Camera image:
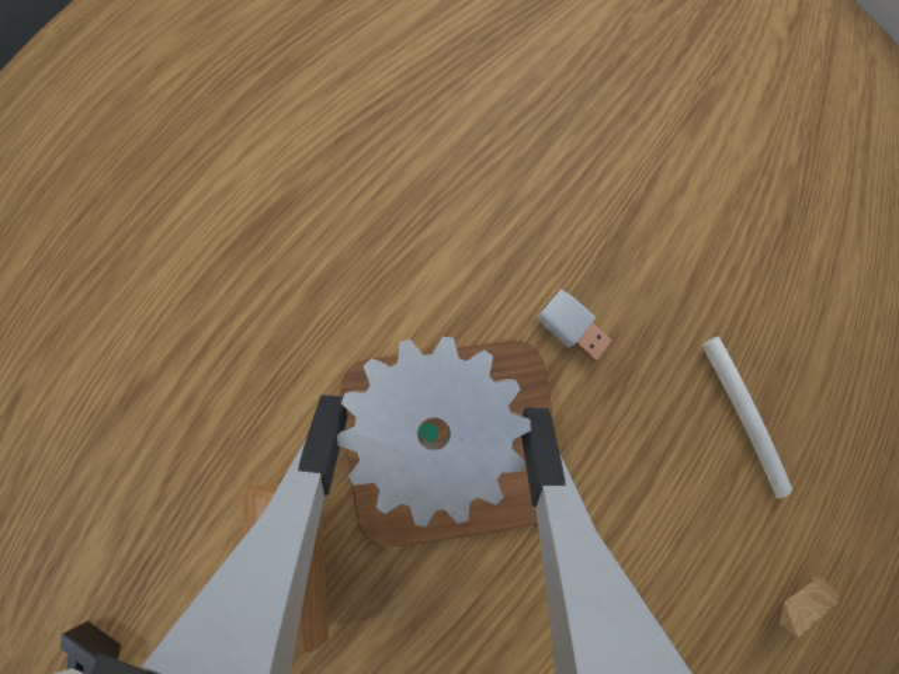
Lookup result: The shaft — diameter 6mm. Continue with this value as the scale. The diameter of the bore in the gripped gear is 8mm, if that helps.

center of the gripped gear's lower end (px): x=433, y=427
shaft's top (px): x=428, y=432
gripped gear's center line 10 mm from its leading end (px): x=433, y=432
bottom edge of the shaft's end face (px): x=428, y=443
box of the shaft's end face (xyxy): [417, 422, 438, 443]
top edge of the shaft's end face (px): x=428, y=422
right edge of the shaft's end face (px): x=438, y=432
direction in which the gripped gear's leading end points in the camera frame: [-0.04, 0.09, 1.00]
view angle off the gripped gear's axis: 7°
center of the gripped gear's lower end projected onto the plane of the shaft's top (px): x=432, y=428
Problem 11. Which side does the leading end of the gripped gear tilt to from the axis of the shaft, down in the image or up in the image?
up
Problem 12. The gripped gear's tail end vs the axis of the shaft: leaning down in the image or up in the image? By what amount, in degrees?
down, 7°
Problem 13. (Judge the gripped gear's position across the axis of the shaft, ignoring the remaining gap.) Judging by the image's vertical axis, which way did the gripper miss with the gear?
Up
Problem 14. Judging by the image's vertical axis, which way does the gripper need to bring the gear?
Down
